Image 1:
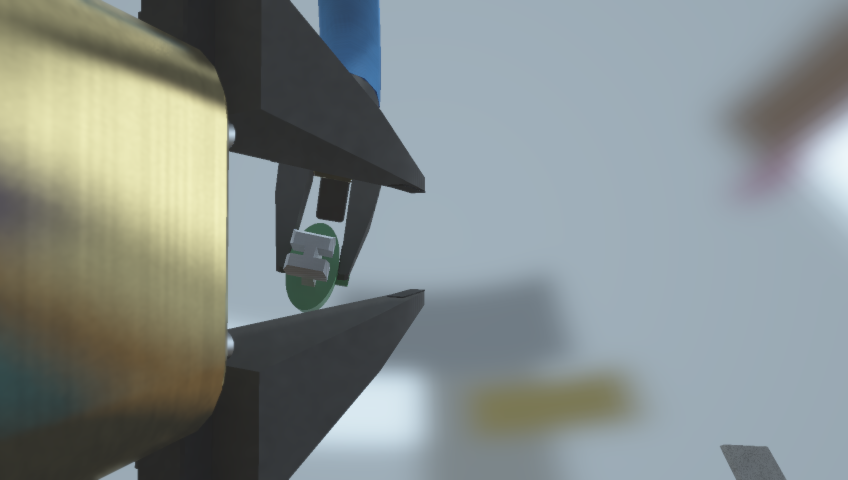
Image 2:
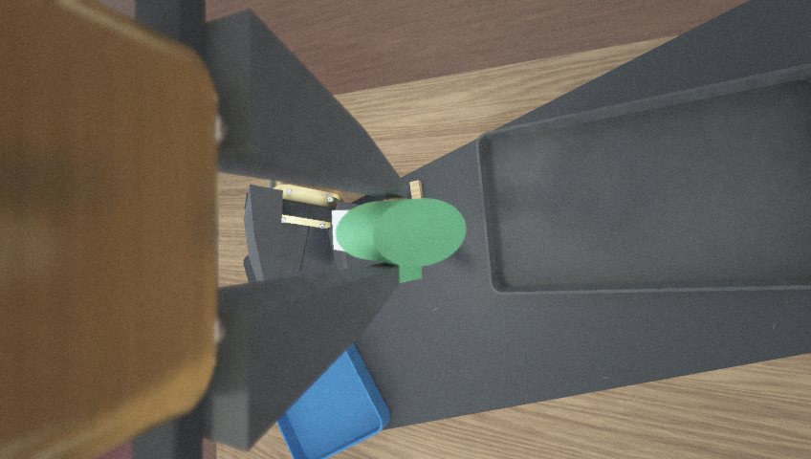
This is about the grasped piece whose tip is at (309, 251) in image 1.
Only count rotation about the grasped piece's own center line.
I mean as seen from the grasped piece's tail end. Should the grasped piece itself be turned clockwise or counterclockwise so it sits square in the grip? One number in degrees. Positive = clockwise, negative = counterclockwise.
4

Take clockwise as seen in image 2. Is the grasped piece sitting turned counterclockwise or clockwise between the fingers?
counterclockwise
